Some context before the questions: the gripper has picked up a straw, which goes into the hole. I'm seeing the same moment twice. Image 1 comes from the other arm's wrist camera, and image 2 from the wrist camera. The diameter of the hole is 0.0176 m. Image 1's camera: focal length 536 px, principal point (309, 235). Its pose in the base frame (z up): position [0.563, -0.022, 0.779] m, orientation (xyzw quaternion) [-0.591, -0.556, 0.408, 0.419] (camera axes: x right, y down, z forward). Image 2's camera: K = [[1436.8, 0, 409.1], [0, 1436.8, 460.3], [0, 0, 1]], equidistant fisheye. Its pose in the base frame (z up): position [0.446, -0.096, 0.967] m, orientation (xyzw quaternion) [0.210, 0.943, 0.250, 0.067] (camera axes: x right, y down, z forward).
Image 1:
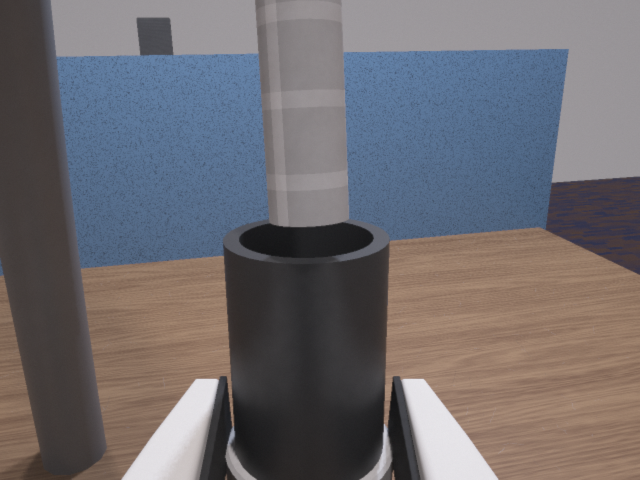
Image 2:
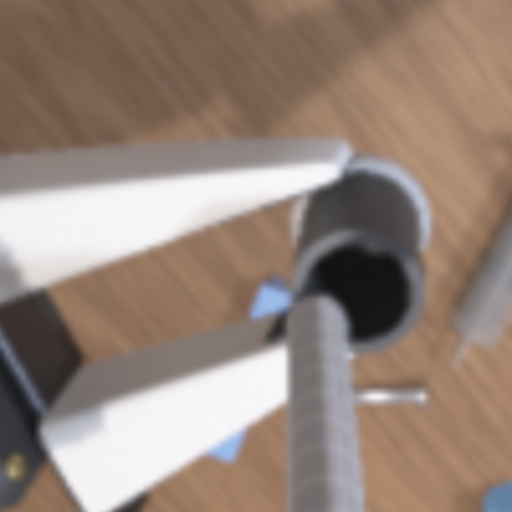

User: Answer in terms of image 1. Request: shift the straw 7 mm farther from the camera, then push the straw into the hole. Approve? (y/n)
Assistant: No. Tilt the straw's back end 2 degrees right and 5 degrees closer to the camera, pivoting on its tip. Then make that move, and push it straight in.
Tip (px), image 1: (309, 219)
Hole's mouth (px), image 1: (306, 236)
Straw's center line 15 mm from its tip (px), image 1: (302, 84)
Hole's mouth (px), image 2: (357, 293)
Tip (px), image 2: (315, 323)
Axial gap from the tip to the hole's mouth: 4 mm
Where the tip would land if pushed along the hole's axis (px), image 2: (316, 312)
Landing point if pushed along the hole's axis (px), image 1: (309, 254)
